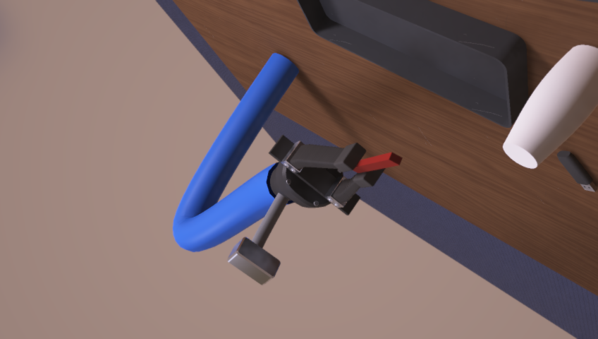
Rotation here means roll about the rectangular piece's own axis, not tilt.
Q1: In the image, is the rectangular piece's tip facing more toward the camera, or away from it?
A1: toward

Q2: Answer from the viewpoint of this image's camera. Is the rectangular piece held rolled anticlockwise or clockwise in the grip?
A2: anticlockwise
